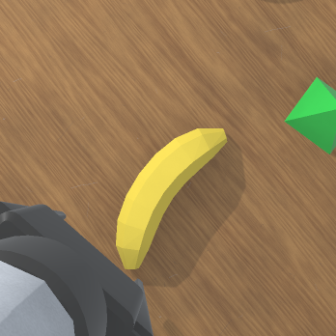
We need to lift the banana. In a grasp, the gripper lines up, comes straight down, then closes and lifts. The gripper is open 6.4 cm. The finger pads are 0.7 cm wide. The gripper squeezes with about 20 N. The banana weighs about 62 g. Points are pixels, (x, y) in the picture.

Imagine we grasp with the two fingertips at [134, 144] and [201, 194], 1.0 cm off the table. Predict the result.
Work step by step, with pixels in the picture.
Way in: clear.
The fingers overlap it by 1.7 cm from their tips.
Width at the pads: 3.1 cm
Once gripped, the pads press on it about 5° from head-on.
Weight: about 62 g
Center of mass: [161, 189], 1.7 cm horizontally from the middle of where it's gripped
The pads can hold that.
Answer: It's held firmly, and lifts cleanly.
